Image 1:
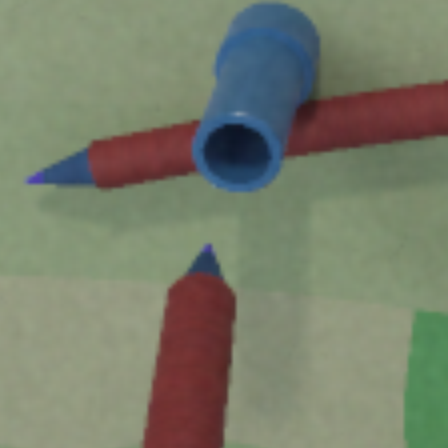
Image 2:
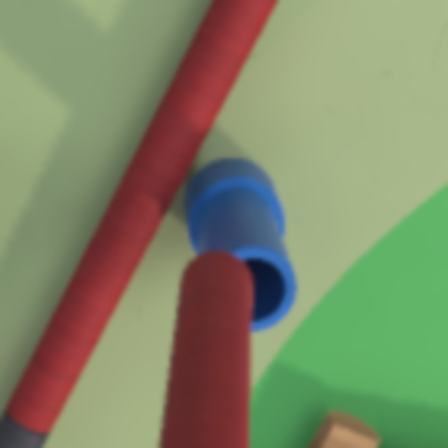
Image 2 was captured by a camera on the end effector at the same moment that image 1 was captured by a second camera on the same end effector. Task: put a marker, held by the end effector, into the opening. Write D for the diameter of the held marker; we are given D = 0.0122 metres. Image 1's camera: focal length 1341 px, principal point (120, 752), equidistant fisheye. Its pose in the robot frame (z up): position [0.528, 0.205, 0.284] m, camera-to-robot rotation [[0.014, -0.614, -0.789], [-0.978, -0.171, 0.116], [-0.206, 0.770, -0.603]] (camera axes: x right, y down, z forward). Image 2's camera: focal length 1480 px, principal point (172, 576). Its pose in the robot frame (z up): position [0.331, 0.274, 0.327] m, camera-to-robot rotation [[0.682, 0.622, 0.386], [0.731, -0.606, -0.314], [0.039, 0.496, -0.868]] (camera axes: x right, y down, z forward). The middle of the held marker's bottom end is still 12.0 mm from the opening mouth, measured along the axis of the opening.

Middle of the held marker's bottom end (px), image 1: (208, 246)
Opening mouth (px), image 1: (236, 154)
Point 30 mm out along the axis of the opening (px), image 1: (211, 230)
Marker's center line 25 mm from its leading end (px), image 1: (198, 324)
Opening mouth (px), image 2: (253, 290)
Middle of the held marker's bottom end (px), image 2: (218, 248)
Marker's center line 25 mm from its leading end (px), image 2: (215, 300)
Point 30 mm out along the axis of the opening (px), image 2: (267, 348)
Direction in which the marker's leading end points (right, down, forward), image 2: [0.05, -0.53, 0.85]
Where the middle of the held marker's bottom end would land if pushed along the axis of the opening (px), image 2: (214, 228)
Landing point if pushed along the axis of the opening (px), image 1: (218, 215)

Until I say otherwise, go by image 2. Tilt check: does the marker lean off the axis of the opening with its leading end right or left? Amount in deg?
6° right

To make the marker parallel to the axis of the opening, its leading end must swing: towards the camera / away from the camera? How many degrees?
1° away

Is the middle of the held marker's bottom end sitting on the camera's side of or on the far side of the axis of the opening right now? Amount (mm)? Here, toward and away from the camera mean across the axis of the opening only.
13.3 mm to the camera's side

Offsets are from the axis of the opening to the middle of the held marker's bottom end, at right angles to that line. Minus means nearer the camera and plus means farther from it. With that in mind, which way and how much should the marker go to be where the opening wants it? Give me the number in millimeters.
+13.3 mm

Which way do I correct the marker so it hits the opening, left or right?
right

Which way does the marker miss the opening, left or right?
left

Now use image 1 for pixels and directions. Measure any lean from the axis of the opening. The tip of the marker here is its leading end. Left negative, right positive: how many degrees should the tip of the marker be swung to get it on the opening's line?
6°
